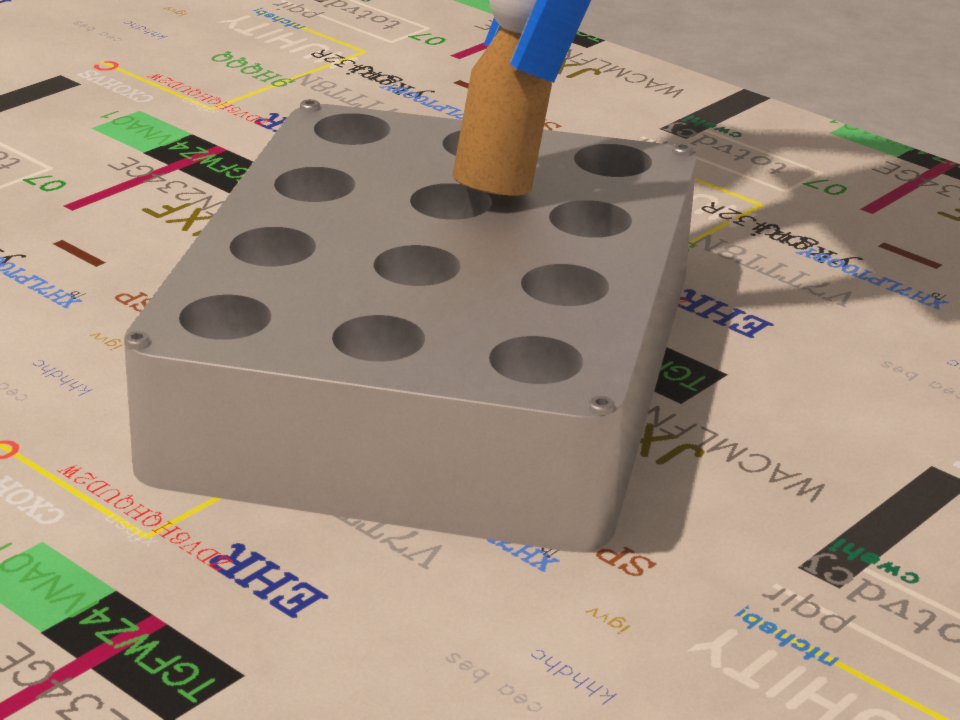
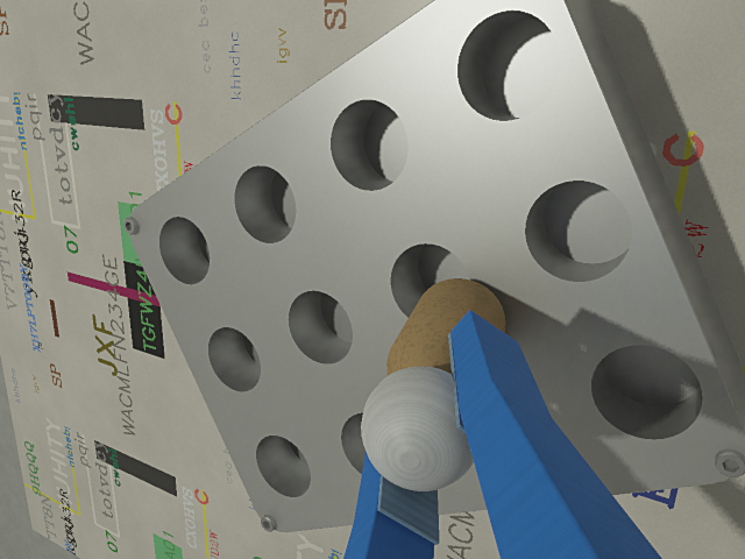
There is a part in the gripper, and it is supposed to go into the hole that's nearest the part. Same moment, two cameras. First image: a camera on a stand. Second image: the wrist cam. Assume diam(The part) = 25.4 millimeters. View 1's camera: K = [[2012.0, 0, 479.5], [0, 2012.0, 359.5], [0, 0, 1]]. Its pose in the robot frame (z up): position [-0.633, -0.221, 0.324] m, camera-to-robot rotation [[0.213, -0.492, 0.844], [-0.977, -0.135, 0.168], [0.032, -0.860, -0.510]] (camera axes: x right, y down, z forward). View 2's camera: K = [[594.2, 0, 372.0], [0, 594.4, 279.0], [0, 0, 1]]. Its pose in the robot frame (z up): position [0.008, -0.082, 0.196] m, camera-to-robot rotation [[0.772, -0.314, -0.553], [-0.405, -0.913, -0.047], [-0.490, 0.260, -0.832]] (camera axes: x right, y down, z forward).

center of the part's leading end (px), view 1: (491, 183)
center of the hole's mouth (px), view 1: (451, 201)
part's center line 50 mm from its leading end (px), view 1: (521, 28)
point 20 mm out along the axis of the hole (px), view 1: (452, 143)
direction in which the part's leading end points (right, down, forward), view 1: [-0.18, 0.93, 0.32]
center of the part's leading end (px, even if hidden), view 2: (459, 321)
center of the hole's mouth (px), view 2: (429, 286)
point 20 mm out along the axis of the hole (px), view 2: (398, 307)
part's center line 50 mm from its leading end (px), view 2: (429, 404)
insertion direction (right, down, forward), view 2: [0.49, -0.26, 0.83]
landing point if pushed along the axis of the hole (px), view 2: (465, 316)
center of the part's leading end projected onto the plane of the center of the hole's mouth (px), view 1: (491, 196)
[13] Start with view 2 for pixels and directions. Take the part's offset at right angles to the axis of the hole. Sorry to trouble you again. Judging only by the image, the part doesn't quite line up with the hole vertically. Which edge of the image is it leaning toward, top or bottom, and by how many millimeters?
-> Bottom, 7 mm
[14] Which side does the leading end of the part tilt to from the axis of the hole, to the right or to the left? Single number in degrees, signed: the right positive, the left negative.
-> -14
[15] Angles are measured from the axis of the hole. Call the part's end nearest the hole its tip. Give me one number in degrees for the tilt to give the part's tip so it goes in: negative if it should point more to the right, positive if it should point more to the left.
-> -14°
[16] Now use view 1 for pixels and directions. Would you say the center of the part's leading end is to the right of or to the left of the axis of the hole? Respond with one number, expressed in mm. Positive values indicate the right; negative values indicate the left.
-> 13
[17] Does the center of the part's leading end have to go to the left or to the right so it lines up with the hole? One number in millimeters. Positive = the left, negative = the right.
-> 13
